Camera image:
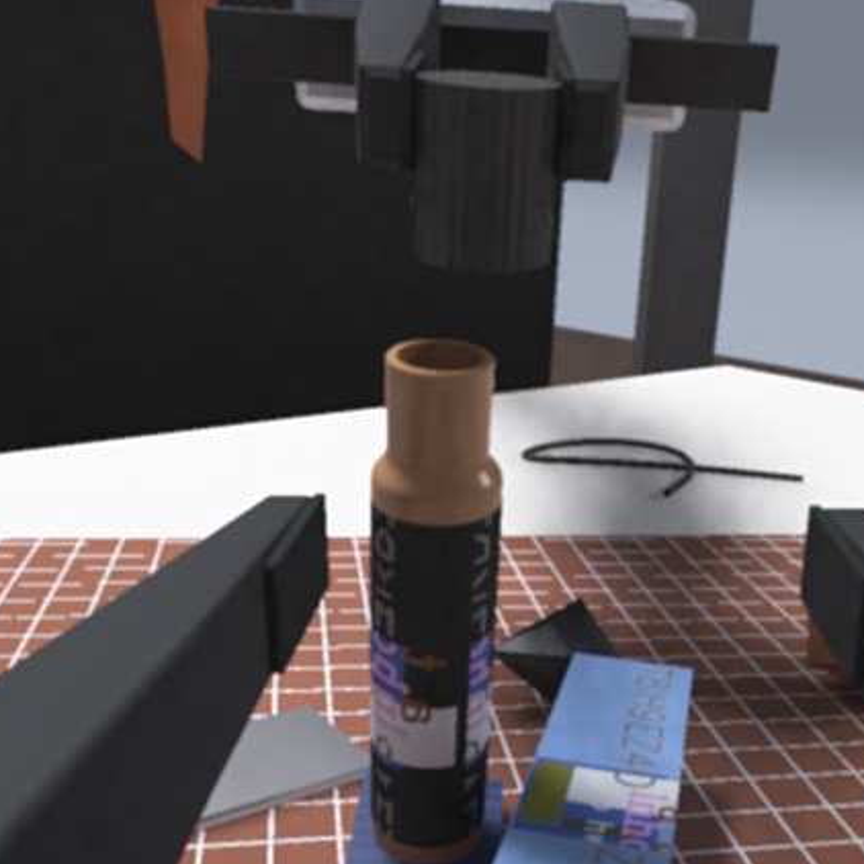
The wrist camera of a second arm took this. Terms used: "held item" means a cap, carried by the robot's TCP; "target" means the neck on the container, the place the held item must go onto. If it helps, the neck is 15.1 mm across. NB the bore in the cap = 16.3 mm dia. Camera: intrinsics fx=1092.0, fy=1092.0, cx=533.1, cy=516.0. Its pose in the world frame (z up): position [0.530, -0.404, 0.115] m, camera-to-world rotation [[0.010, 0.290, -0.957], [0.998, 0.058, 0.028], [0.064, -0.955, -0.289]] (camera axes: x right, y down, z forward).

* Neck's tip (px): (440, 356)
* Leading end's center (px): (481, 254)
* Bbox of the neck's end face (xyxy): [385, 338, 493, 374]
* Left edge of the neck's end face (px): (386, 353)
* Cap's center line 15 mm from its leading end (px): (485, 148)
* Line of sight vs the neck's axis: 70.8°
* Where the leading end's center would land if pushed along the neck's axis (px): (478, 325)
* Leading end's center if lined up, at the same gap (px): (442, 279)

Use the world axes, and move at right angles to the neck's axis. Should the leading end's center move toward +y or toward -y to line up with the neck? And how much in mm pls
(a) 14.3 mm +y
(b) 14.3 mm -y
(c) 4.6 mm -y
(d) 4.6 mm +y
c

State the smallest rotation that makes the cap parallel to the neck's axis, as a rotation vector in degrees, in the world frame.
[0, 0, 0]

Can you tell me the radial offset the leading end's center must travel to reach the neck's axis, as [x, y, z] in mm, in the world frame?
[14.5, -4.6, -2.7]

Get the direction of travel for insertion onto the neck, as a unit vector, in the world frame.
[-0.18, 0.00, -0.98]

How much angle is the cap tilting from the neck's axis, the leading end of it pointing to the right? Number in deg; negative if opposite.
-0.1

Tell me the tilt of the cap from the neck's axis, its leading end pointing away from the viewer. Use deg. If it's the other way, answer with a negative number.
0.0

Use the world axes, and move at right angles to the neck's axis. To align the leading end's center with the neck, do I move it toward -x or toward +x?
+x

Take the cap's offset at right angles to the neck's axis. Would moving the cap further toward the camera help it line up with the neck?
Yes

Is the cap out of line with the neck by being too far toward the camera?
No
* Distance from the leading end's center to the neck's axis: 15.5 mm
